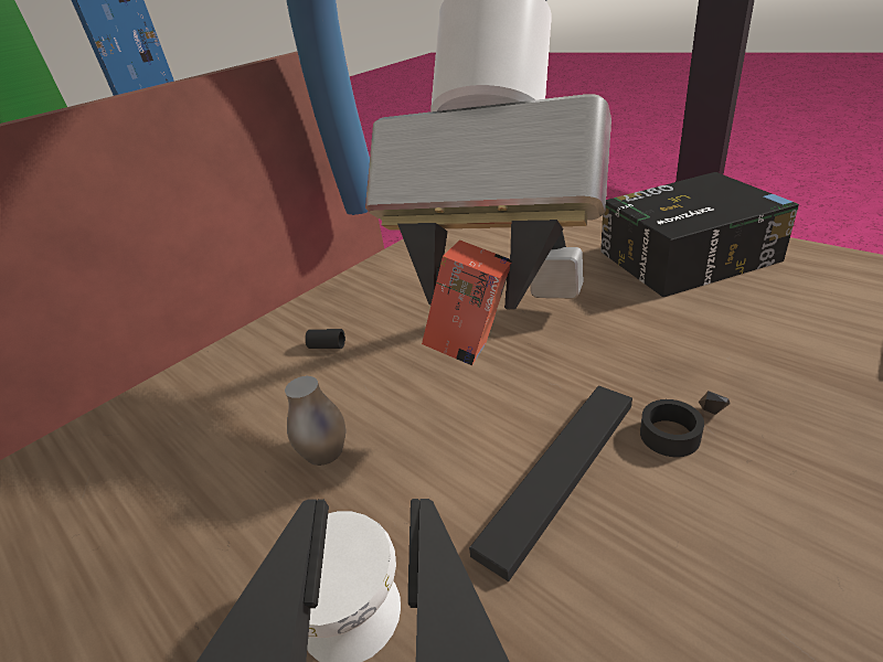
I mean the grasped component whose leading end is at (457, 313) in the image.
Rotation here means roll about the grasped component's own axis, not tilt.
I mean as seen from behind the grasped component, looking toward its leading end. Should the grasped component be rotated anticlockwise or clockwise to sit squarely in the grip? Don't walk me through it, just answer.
clockwise
